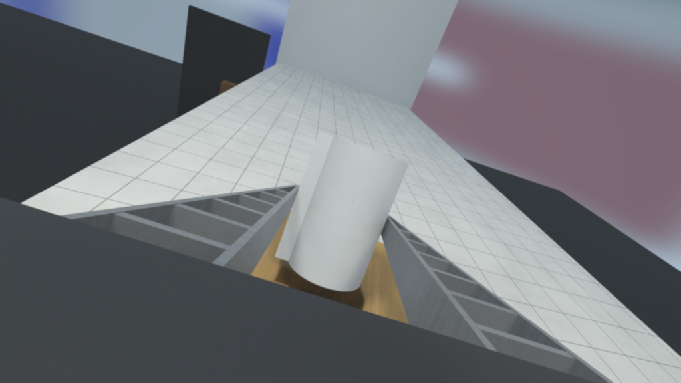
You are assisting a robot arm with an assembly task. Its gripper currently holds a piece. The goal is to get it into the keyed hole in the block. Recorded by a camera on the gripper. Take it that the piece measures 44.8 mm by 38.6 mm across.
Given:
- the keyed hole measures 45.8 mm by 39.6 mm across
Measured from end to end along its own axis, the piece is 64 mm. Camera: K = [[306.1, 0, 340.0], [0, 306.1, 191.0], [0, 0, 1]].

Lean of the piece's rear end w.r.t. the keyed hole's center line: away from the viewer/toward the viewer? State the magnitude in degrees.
Away, 17°
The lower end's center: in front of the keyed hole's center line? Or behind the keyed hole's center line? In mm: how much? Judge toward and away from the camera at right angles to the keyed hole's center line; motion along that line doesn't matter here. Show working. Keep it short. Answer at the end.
Lower end at (324, 269), keyed hole at (327, 289)
Gap along the axis ≈ 7.8 mm
Pushed straight in, it lands at (320, 280)
Its miss has a component of 5.4 px away from the viewer
Scale that way ≈ 1.36 px/mm
Offset = 5.4 / 1.36 = 4.0 mm
=> Behind, 4.0 mm
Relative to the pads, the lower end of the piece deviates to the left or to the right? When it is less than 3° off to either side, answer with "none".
none
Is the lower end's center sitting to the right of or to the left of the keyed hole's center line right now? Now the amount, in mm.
Left, 5.2 mm
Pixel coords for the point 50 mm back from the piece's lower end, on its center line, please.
(360, 176)
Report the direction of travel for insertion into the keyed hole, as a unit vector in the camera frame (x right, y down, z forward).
[-0.32, 0.85, 0.42]
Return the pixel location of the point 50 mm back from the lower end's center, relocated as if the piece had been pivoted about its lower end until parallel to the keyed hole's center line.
(359, 184)
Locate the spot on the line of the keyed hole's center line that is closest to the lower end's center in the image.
(332, 278)
